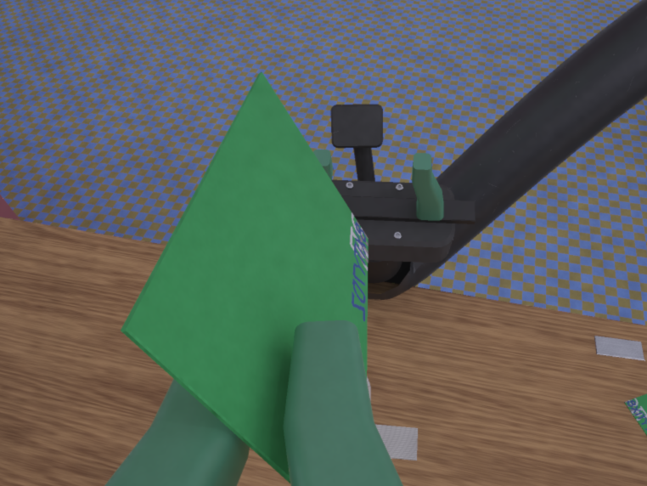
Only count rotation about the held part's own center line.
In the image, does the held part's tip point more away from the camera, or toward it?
away

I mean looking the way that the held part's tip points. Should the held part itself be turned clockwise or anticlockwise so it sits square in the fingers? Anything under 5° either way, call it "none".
clockwise

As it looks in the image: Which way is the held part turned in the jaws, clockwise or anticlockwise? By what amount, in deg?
26° anticlockwise

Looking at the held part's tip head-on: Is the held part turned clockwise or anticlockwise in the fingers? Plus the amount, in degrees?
26° clockwise

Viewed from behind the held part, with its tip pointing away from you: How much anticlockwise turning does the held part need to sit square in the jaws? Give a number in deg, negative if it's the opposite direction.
-26
